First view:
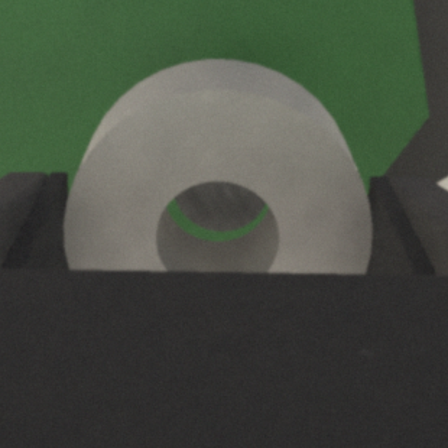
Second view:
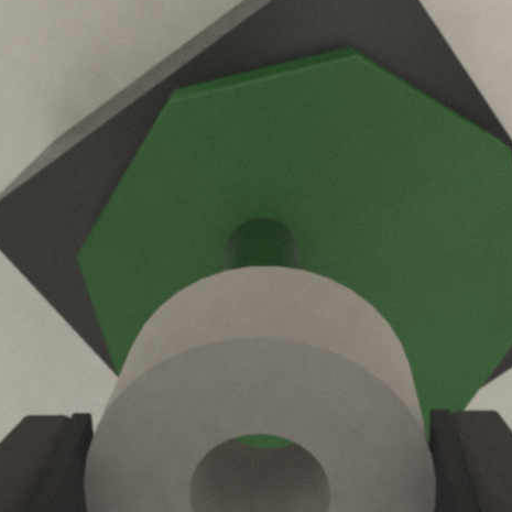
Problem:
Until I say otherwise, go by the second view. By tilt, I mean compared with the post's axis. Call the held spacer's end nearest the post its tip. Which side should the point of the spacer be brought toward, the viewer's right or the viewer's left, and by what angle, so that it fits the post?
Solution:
The viewer's left, 4°
